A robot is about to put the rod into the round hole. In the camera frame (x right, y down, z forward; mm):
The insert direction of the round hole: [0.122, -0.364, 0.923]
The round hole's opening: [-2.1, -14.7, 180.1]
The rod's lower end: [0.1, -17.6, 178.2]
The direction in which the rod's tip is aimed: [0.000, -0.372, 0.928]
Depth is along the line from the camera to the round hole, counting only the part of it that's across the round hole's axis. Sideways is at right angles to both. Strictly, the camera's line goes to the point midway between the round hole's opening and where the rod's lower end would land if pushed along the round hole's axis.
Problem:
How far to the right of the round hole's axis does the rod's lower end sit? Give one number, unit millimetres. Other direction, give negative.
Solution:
1
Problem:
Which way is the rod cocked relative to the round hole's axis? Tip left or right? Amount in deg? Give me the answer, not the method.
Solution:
Left, 7 deg
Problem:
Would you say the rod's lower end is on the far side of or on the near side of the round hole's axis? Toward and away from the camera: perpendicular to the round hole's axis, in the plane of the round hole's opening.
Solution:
Near side
